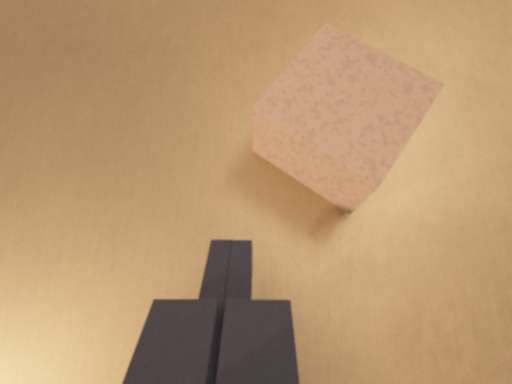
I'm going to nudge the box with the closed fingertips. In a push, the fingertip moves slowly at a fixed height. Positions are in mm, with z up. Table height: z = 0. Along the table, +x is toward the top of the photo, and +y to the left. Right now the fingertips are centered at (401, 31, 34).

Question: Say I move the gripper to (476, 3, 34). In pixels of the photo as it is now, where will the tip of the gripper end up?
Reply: (299, 87)

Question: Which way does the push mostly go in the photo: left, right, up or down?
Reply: up

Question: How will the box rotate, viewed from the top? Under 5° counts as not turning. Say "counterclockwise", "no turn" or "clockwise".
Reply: clockwise
